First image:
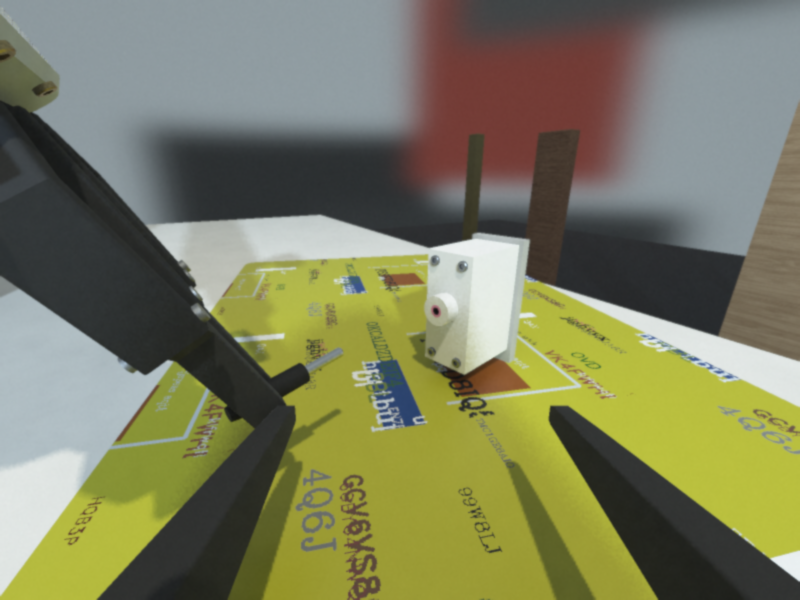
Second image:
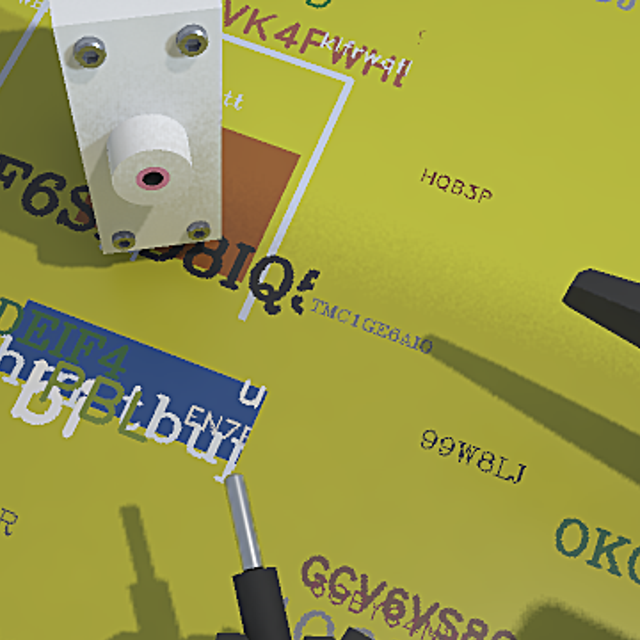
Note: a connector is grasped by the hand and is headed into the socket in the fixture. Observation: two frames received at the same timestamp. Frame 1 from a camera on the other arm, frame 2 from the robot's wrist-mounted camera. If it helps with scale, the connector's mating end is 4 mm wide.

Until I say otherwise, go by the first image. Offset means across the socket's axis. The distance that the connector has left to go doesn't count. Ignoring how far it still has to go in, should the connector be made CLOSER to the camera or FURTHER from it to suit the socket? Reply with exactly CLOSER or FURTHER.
FURTHER
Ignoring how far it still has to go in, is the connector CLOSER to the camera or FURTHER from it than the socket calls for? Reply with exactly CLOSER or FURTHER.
CLOSER
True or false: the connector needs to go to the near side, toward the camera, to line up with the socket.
False
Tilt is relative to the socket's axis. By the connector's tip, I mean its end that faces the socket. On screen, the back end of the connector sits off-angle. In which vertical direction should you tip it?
Up
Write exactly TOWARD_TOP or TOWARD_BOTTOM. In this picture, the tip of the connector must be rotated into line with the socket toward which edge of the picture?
TOWARD_BOTTOM
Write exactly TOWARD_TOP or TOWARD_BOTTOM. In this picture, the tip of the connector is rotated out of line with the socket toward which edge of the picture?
TOWARD_TOP
